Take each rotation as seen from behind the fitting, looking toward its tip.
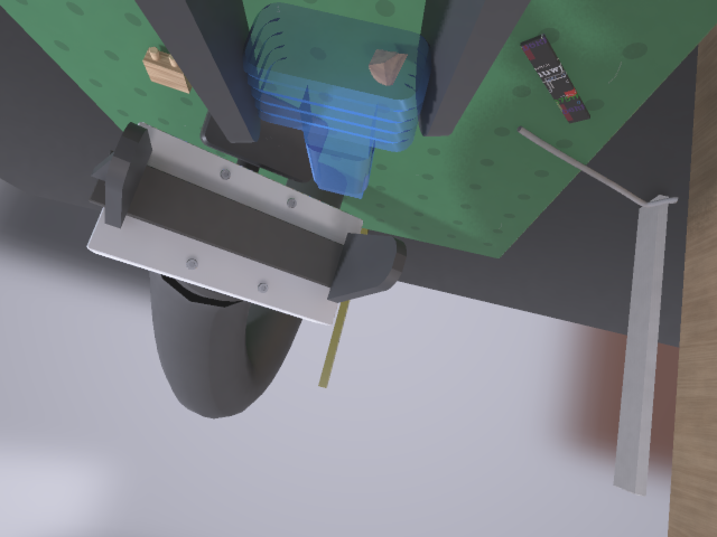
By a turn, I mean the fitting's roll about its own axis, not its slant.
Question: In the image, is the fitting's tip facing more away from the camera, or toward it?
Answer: away

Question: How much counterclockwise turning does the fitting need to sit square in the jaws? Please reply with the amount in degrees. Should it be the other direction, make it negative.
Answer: 17
